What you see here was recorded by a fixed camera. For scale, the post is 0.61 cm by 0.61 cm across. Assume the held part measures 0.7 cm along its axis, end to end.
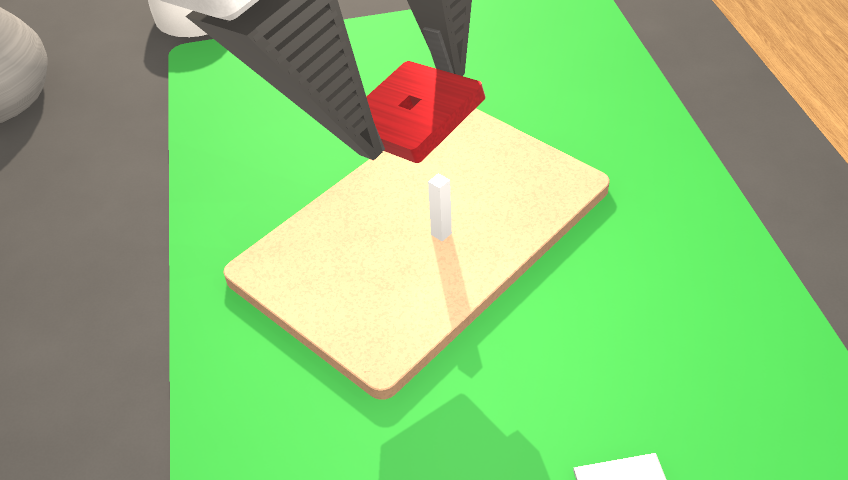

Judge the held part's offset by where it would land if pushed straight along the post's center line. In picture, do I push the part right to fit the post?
Yes
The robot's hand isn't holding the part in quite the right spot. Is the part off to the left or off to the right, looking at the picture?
It's off to the left.
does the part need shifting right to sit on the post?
yes
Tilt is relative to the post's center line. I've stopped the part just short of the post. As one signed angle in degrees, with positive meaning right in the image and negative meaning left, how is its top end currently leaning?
-14°
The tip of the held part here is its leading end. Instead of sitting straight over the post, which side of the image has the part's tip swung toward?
Right
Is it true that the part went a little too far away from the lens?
Yes
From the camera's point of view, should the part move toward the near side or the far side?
Toward the near side.
